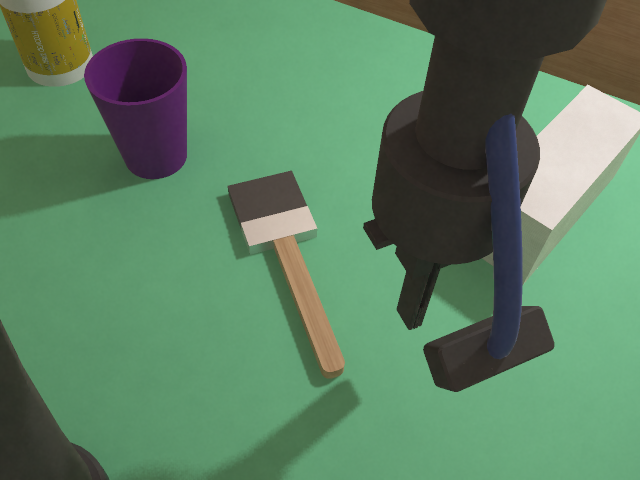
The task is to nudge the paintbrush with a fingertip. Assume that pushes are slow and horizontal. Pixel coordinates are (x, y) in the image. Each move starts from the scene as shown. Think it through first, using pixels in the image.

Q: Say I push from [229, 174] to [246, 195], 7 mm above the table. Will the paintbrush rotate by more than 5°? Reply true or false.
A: Center of mass: [284, 243]
Looking along the push, its line passes 1 mm left of the center of mass.
That leaves almost no lever to turn it.
Answer: false

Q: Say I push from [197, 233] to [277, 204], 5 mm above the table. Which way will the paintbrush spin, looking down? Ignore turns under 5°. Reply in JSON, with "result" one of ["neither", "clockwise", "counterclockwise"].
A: Center of mass: [284, 243]
Looking along the push, its line passes 42 mm left of the center of mass.
Pushing on the left turns it clockwise.
Answer: {"result": "clockwise"}

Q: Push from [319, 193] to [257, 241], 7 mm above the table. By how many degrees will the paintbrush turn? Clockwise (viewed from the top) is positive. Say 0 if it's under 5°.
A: Center of mass: [284, 243]
Looking along the push, its line passes 17 mm right of the center of mass.
Pushing on the right turns it counterclockwise.
Answer: -20

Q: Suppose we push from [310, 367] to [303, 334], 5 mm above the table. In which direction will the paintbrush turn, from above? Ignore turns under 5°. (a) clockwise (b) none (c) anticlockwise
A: Center of mass: [284, 243]
The line of the push goes through the center of mass.
That leaves almost no lever to turn it.
Answer: b

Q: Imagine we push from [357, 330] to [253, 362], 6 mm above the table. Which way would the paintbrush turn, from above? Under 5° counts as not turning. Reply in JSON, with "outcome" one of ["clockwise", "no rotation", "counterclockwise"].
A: Center of mass: [284, 243]
Looking along the push, its line passes 98 mm left of the center of mass.
Pushing on the left turns it clockwise.
Answer: {"outcome": "clockwise"}
